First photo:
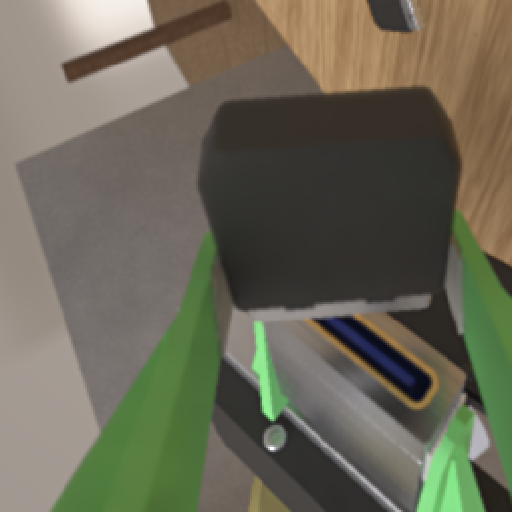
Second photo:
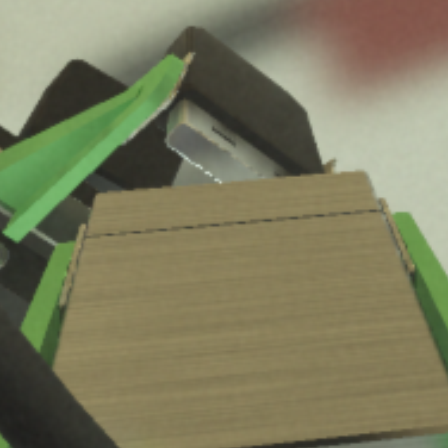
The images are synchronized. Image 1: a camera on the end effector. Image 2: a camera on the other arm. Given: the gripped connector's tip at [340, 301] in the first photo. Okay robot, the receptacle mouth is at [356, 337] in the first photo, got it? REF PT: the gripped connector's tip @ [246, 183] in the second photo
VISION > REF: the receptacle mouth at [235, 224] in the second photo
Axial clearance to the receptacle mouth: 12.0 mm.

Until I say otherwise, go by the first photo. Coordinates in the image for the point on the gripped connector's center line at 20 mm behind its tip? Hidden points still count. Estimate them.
[335, 230]
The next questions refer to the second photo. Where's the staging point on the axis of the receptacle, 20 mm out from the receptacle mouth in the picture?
[230, 151]
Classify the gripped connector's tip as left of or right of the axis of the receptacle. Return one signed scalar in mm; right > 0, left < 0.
2.0
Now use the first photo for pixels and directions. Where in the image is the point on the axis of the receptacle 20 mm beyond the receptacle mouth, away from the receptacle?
[354, 277]
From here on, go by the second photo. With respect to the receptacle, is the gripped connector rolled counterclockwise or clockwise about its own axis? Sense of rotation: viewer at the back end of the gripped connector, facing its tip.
Counterclockwise
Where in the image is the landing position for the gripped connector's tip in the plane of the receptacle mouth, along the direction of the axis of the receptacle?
[251, 230]
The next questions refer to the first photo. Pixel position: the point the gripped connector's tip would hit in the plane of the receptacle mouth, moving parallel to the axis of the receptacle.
[342, 335]
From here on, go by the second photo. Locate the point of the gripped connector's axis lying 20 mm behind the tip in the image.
[240, 123]
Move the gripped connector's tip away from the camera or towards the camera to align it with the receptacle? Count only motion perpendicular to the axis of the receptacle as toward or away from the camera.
Towards
